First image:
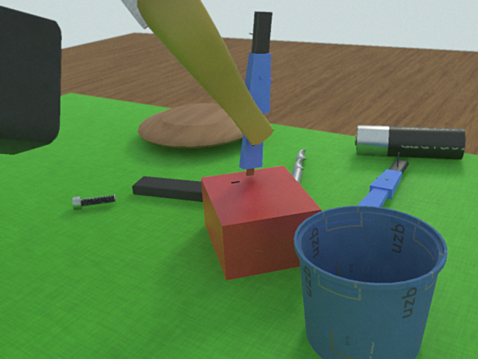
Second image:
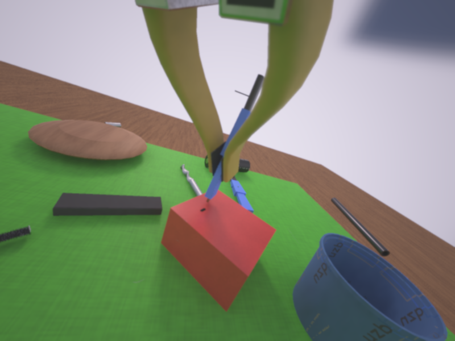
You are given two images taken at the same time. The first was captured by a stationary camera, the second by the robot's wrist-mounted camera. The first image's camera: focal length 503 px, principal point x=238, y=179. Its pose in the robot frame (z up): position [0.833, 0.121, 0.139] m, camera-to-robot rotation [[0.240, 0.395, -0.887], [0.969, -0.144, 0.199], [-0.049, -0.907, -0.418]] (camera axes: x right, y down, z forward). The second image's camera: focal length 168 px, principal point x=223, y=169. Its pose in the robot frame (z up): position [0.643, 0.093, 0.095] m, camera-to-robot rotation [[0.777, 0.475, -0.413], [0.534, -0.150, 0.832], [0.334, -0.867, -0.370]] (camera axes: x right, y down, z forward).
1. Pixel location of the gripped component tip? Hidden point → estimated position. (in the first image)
x=250, y=175

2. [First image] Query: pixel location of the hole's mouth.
x=235, y=182

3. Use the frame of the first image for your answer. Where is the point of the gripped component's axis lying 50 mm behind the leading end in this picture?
x=257, y=80

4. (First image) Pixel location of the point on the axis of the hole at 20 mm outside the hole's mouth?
x=233, y=146

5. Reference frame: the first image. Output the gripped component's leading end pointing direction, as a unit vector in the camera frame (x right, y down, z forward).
[-0.07, 0.92, 0.38]

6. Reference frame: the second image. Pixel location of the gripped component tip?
x=208, y=200

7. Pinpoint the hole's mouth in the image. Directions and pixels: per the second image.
x=203, y=209

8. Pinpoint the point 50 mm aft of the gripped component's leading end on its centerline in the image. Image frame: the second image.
x=237, y=131

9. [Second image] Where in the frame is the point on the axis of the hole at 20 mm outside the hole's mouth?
x=212, y=183

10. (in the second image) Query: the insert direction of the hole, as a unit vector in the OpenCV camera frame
[-0.33, 0.87, 0.37]

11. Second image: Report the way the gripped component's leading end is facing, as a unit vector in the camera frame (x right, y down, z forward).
[-0.39, 0.89, 0.26]

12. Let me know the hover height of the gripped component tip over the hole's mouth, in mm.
1.2 mm

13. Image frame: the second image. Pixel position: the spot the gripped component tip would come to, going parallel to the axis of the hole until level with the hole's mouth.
x=207, y=202

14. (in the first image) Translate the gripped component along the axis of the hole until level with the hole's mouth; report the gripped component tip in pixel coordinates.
x=250, y=177

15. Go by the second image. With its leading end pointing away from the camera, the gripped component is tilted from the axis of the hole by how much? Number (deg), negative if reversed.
-7

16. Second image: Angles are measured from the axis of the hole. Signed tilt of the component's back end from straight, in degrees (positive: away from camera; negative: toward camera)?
+7°

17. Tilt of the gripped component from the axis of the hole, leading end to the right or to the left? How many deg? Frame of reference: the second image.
left, 3°

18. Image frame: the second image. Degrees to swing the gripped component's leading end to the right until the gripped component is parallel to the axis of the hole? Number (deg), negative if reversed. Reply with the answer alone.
+3

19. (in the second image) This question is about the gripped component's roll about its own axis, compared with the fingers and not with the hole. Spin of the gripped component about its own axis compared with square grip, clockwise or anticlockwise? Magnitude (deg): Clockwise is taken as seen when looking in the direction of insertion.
Can't tell exactly from this view: probably between 1° anticlockwise and 34° anticlockwise. A closer look or another angle would help.

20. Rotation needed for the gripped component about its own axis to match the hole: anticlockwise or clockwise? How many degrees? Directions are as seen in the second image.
Can't tell exactly from this view: somewhere between 25° clockwise and 8° anticlockwise. A closer look or another angle would help.

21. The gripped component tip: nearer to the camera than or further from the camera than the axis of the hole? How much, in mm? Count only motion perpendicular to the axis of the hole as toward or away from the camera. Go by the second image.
further, 9.5 mm

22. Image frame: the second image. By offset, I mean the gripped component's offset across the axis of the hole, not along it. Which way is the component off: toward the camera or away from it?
Away from the camera, 9.5 mm.

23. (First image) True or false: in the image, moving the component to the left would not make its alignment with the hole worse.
True

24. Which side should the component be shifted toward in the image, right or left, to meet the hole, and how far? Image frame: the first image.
Left, 7.8 mm
